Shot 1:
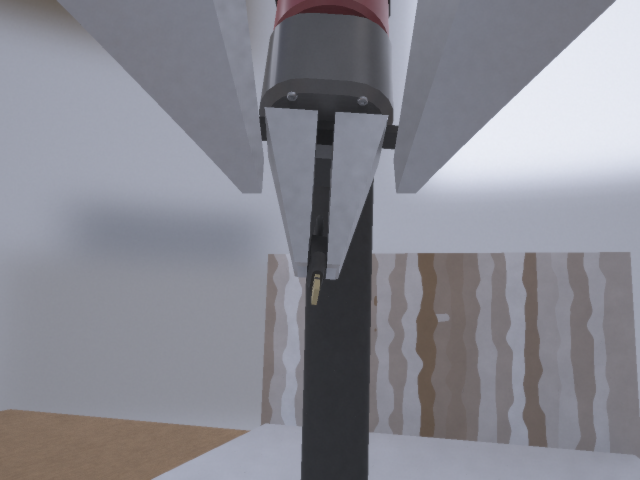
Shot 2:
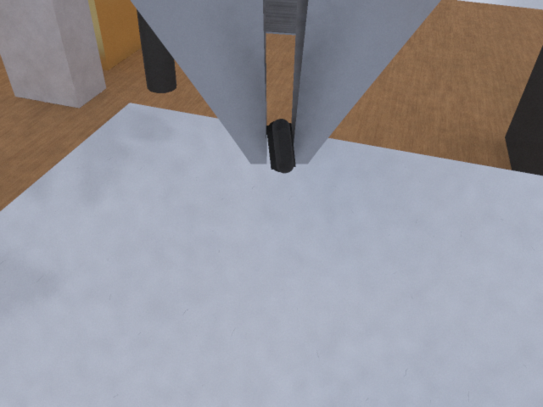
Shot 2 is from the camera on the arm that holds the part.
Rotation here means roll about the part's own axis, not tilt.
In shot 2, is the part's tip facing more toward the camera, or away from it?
Away

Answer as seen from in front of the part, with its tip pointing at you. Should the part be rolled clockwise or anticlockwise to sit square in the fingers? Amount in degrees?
7° anticlockwise
